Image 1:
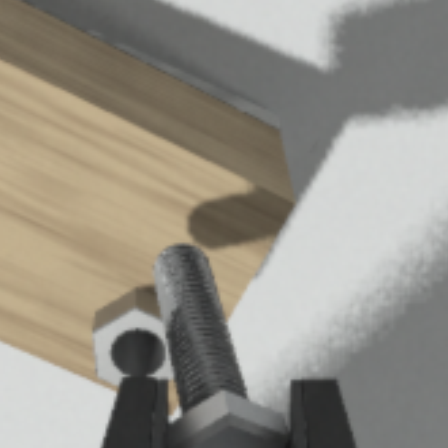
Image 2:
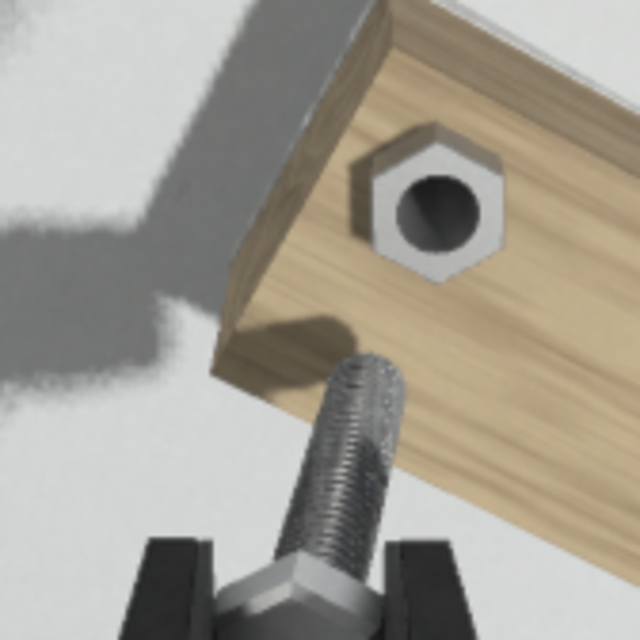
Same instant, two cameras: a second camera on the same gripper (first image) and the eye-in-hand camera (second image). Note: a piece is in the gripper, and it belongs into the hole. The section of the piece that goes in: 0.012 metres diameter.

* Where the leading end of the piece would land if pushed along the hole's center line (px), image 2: (367, 365)
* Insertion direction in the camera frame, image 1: [-0.04, -0.41, 0.91]
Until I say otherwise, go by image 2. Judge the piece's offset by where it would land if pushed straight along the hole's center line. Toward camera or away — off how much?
24 mm away from the camera.
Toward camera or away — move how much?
24 mm toward the camera.
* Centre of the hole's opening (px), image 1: (138, 353)
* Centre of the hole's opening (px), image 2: (437, 214)
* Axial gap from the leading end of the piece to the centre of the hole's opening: 8 mm
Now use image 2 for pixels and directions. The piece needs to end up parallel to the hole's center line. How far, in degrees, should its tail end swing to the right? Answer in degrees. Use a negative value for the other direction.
6
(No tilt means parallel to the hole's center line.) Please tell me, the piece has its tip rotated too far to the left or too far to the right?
Too far to the right.
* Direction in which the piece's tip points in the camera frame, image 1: [-0.14, -0.41, 0.90]
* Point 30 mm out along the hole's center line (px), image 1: (133, 426)
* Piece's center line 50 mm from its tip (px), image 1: (211, 391)
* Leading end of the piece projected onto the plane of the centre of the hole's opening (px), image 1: (181, 251)
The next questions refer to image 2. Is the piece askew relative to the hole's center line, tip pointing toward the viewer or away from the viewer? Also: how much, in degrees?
Away, 1 deg
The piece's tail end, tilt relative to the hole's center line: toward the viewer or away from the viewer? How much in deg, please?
Toward, 1 deg
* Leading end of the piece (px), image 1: (181, 267)
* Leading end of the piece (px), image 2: (367, 387)
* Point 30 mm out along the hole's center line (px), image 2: (445, 289)
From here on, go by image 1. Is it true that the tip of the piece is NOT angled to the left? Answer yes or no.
no
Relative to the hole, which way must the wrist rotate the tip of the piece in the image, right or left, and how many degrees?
Right, 6 degrees
